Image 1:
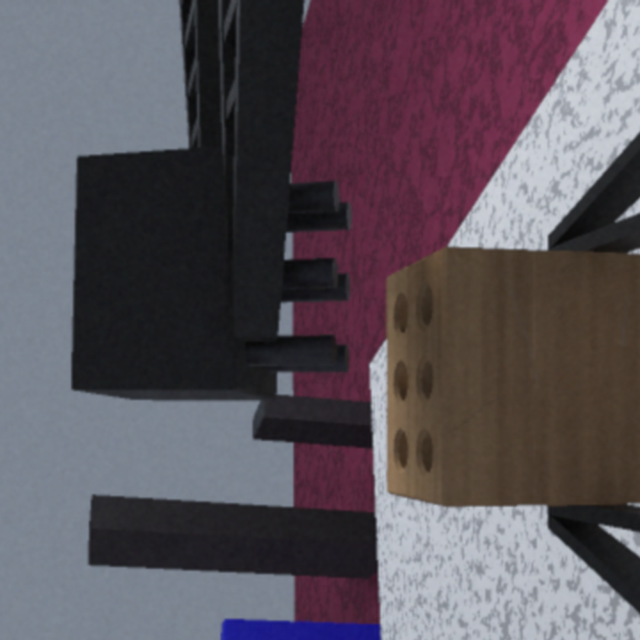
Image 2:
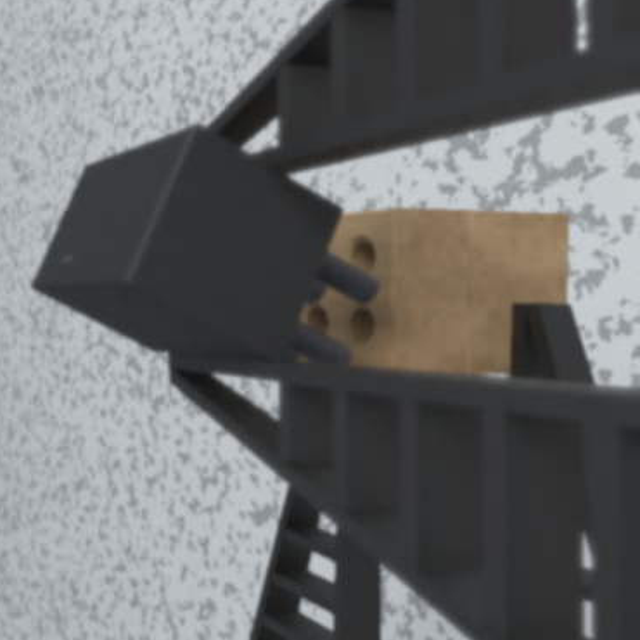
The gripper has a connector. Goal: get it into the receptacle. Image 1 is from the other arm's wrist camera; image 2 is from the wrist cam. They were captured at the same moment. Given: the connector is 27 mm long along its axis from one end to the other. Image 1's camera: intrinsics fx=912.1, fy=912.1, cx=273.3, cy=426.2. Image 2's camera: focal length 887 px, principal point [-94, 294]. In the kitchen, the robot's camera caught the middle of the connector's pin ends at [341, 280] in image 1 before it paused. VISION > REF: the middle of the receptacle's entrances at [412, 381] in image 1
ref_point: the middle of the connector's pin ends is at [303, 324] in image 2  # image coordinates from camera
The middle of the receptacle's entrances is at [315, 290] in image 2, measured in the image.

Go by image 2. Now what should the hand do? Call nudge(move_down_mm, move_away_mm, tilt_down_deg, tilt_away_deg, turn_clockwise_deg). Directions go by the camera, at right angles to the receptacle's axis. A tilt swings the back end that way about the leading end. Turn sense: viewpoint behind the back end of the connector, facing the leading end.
nudge(-4.1, 10.5, 25, 1, 2)

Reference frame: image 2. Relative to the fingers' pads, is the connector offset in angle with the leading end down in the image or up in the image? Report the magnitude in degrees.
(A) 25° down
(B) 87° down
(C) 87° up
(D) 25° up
A
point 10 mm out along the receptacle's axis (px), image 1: [326, 380]
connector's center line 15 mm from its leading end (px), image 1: [209, 284]
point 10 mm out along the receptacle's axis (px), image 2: [244, 289]
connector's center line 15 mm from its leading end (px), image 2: [196, 265]
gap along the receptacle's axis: 9.3 mm
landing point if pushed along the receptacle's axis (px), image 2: [374, 324]
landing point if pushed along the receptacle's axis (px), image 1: [424, 282]

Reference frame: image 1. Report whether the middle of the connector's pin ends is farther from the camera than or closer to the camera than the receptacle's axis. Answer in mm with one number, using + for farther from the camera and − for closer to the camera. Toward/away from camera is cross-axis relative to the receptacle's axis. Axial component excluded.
-2.7

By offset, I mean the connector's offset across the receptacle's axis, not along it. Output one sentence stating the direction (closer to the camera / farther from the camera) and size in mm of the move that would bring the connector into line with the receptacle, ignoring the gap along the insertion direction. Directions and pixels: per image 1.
Move it 2.7 mm farther from the camera.

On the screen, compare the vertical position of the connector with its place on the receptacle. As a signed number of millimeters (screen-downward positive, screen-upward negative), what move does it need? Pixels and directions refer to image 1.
+11.0 mm

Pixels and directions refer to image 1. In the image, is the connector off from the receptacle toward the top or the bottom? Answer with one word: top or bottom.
top
